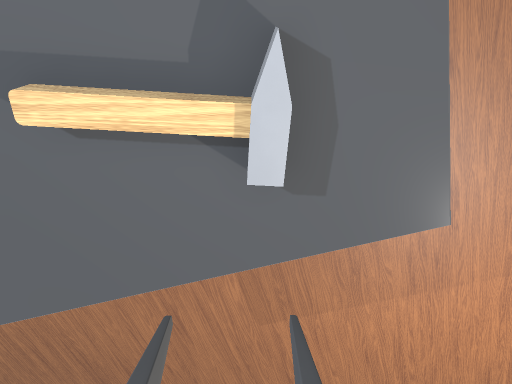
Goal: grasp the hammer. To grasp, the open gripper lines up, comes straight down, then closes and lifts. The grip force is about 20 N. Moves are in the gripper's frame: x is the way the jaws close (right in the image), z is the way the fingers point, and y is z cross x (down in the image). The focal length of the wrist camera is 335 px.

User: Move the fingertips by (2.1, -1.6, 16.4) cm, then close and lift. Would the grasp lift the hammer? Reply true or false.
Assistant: true

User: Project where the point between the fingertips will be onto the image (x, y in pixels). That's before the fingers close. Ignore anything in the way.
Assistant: (267, 149)

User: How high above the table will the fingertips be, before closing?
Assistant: 1.0 cm
